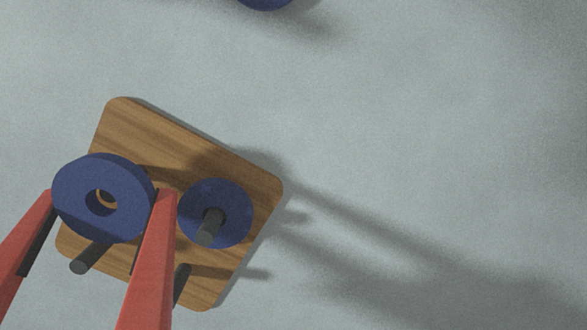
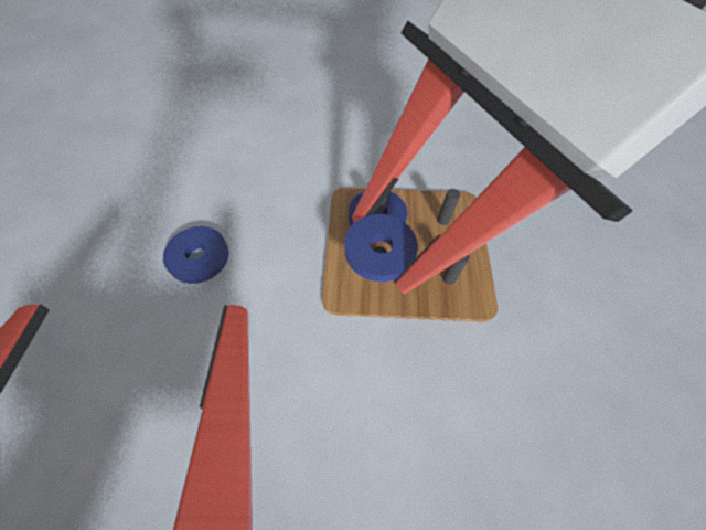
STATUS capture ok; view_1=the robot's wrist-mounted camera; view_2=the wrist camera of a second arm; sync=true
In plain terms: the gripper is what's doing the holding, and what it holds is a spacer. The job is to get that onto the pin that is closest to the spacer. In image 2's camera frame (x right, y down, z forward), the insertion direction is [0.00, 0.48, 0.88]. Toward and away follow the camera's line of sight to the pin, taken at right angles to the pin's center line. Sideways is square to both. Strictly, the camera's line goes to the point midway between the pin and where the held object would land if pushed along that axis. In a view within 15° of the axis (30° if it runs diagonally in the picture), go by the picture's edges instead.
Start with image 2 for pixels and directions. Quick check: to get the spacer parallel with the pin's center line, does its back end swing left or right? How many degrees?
0 deg
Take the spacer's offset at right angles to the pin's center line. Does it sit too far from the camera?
Yes.
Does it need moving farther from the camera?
No.
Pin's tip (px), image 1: (109,194)
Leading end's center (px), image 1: (111,195)
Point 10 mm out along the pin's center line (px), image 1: (94,204)
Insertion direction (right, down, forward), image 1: [0.00, -0.33, 0.94]
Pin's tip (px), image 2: (380,252)
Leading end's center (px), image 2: (380,250)
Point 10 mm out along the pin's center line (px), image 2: (381,242)
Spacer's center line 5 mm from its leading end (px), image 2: (380,245)
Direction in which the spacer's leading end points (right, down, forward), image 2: [0.00, 0.48, 0.88]
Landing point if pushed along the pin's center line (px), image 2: (380,250)
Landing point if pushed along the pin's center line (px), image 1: (111,195)
